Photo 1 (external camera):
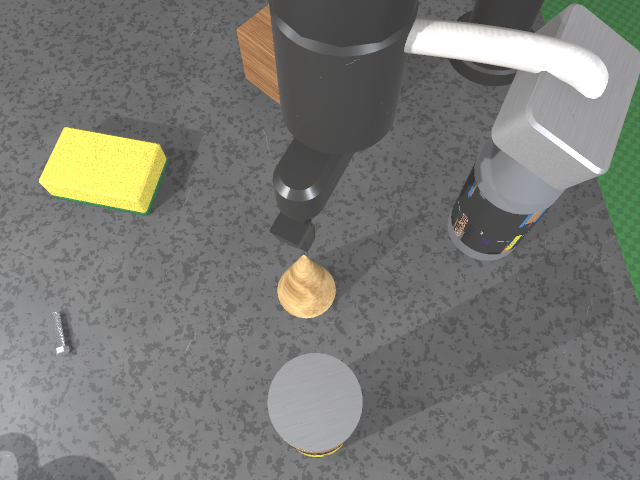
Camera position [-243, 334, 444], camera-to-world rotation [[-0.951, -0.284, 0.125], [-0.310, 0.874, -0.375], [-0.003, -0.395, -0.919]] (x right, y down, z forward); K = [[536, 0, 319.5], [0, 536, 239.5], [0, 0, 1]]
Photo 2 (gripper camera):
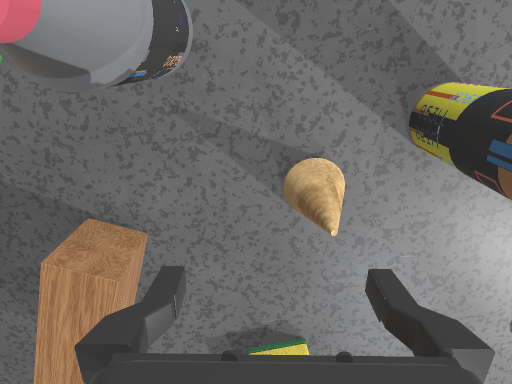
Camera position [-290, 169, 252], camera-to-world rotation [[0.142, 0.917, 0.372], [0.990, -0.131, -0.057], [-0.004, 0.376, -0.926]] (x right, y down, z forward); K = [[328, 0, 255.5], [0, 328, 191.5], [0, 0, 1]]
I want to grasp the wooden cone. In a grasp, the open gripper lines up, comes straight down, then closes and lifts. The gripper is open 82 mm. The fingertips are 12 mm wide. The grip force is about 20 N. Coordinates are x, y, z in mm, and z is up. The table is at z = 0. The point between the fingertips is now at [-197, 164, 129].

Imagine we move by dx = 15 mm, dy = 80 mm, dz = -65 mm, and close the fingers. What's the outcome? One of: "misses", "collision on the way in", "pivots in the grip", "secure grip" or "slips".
collision on the way in

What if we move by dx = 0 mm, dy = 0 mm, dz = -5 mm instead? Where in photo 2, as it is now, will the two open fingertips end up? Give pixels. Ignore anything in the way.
[187, 271] and [363, 273]

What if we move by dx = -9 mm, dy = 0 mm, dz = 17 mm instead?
[172, 285] and [379, 288]

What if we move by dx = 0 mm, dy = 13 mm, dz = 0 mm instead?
[214, 274] and [395, 276]

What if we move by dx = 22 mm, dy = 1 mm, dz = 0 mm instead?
[198, 315] and [369, 317]

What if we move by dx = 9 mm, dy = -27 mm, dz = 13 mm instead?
[123, 319] and [313, 322]

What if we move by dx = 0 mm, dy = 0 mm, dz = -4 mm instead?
[187, 272] and [363, 274]

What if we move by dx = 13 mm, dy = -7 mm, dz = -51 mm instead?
[195, 244] and [328, 246]
